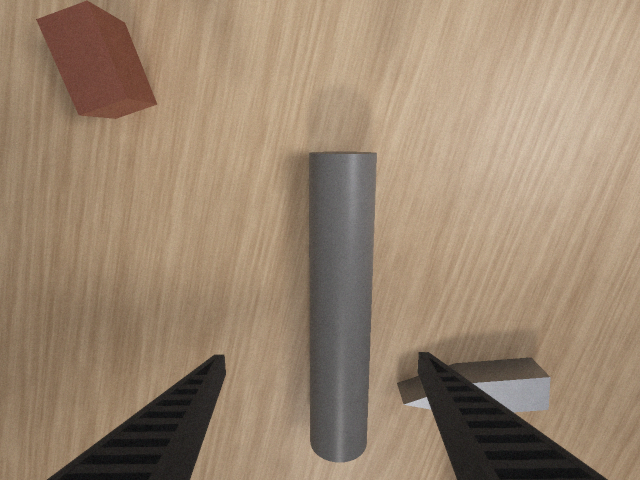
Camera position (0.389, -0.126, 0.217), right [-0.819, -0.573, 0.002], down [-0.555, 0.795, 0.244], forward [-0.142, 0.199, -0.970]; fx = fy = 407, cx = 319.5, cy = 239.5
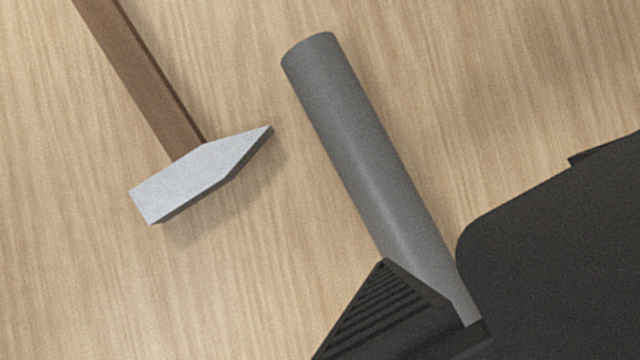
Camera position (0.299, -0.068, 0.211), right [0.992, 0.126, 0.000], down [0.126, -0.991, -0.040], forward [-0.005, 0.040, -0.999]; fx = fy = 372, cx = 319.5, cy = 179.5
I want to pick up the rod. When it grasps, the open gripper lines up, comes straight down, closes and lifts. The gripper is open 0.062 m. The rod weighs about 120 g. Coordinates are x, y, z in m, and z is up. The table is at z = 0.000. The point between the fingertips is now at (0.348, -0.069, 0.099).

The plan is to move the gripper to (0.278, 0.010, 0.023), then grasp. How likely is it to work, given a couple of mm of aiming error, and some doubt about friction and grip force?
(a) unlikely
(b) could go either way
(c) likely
b

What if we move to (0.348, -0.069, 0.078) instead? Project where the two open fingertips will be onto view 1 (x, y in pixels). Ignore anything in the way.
(237, 333) and (404, 332)

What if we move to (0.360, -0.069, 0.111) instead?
(181, 366) and (396, 364)
